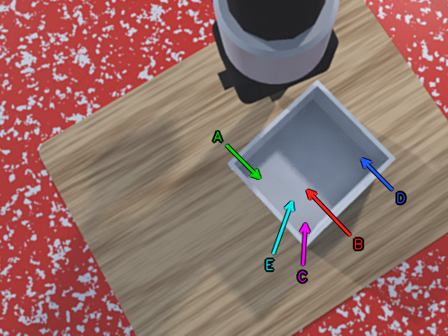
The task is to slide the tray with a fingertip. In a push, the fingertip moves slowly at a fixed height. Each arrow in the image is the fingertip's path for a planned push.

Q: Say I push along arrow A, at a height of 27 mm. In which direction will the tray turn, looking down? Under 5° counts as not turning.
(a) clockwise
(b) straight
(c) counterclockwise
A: c
